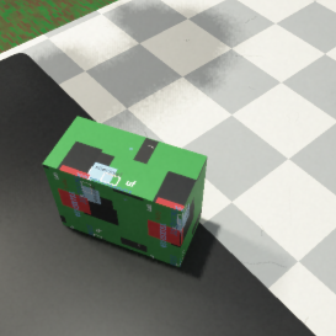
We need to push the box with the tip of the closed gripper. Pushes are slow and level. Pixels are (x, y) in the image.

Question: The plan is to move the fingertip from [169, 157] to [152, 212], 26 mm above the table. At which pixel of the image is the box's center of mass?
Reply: [129, 193]

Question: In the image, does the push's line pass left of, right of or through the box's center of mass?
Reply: Right of it

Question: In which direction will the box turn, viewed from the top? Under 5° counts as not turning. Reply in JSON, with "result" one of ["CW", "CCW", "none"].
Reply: {"result": "CW"}
